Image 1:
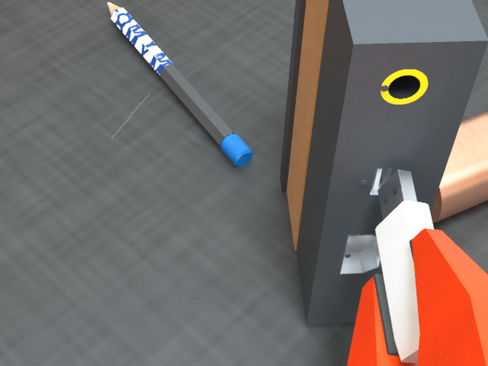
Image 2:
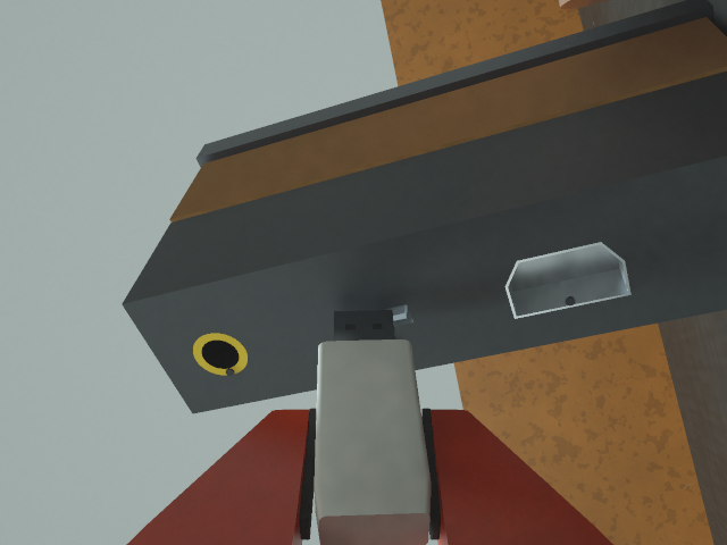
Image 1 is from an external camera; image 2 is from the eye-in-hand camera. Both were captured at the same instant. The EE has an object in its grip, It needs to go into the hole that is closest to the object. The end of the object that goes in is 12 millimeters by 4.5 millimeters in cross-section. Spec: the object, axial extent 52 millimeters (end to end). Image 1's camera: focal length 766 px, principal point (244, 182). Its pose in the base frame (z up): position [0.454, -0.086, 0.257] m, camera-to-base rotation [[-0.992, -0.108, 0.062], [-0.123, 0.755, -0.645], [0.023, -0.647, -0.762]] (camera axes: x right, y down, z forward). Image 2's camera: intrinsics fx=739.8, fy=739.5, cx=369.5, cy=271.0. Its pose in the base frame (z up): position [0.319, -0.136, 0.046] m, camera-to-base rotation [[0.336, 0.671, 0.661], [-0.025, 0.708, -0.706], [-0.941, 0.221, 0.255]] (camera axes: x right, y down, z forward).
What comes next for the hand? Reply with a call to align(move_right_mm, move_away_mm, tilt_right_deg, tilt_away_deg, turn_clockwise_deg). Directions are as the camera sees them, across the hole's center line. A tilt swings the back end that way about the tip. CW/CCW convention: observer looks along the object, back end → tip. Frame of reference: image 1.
align(-3.7, 1.9, 3, -7, -19)
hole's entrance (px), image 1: (381, 181)
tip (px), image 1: (393, 180)
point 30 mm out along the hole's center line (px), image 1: (401, 265)
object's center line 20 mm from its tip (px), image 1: (405, 241)
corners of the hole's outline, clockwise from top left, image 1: (376, 168), (392, 167), (385, 194), (369, 195)
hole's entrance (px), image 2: (382, 319)
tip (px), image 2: (363, 318)
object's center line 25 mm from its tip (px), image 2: (367, 402)
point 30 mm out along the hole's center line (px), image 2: (369, 426)
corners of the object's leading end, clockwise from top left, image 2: (333, 310), (392, 309), (392, 327), (333, 328)
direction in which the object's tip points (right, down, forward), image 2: [-0.04, -0.53, 0.84]
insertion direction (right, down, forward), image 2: [0.09, -0.57, 0.82]
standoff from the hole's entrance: 2.4 mm
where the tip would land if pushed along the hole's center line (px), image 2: (364, 311)
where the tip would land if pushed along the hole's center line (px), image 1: (392, 174)
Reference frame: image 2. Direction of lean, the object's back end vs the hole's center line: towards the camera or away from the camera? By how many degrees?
3° towards
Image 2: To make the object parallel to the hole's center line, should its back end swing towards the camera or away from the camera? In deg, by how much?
3° away
